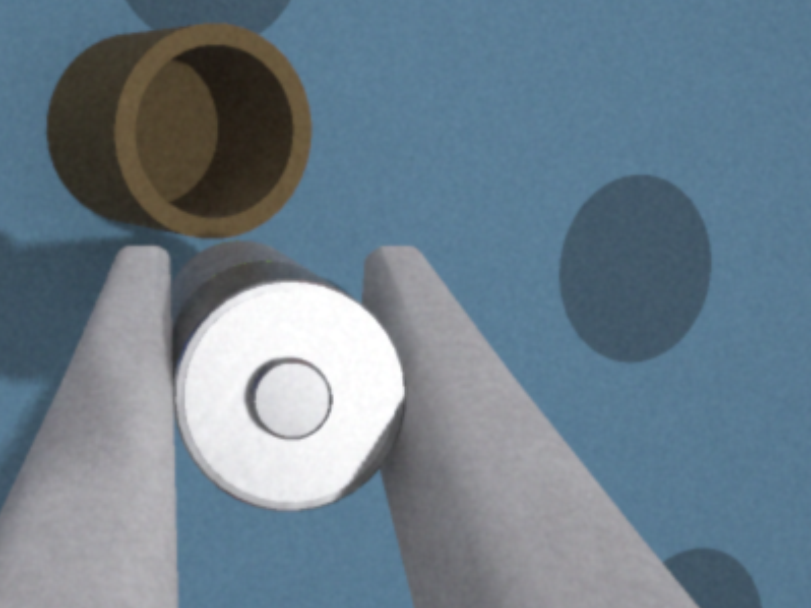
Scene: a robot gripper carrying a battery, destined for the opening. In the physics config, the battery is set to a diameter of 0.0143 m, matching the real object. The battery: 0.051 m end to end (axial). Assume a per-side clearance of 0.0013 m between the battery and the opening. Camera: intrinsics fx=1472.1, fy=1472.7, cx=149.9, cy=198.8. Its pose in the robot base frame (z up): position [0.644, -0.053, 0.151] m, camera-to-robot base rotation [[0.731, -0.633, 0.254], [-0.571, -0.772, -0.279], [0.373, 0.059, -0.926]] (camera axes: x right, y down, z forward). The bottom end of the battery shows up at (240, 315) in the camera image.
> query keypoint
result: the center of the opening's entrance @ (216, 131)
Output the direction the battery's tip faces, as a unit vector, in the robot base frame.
[0.27, -0.26, -0.93]
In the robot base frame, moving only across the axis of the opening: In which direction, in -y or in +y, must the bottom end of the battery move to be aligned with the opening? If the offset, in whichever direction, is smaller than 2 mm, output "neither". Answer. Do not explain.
+y
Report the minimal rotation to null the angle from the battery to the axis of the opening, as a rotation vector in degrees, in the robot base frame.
[15, 16, 0]
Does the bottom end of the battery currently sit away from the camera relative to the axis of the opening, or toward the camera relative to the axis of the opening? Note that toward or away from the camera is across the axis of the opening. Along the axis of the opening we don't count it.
away
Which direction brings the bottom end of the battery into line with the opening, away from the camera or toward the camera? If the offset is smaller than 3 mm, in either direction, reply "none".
toward
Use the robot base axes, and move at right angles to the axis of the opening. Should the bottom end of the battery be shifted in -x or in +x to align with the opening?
+x
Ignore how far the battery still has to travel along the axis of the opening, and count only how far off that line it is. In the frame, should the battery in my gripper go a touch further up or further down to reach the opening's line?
up
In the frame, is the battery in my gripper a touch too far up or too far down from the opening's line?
down
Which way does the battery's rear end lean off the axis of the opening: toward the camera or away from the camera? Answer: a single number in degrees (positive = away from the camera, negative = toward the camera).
-22
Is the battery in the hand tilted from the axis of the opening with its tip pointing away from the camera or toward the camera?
away
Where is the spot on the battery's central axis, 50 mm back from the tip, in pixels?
(290, 396)
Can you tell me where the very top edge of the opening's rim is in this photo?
(230, 46)
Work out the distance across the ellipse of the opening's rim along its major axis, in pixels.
174 px
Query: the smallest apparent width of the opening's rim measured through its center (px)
157 px
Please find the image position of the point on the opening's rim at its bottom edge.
(201, 217)
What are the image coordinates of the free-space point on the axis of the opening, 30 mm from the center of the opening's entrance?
(375, 138)
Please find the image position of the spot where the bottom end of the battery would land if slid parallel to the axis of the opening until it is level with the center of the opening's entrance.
(220, 309)
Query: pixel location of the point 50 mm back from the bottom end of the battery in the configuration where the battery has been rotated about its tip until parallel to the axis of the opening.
(578, 419)
